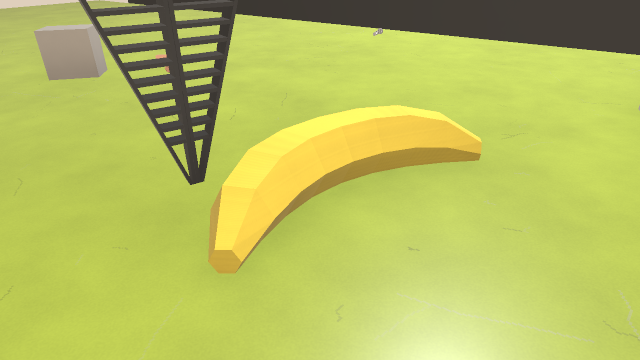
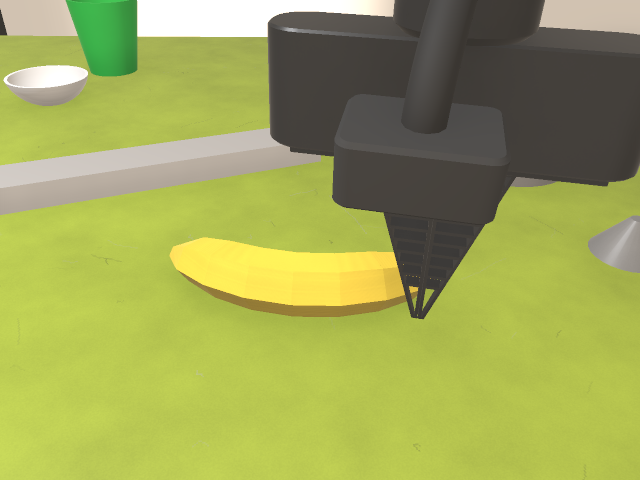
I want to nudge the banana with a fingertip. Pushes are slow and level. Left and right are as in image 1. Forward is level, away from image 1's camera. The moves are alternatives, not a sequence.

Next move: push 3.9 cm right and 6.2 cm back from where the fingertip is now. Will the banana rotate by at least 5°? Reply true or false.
true

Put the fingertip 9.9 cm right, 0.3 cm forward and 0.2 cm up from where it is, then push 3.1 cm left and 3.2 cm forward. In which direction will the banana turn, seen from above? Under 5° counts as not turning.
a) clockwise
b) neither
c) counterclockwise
c

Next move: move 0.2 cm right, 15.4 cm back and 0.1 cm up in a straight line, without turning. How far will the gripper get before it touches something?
All the way

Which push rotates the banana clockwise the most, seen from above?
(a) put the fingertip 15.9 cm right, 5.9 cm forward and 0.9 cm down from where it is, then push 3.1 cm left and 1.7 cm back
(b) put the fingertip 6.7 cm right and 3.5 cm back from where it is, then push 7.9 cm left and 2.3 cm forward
(b)

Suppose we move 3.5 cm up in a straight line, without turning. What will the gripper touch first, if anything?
Nothing
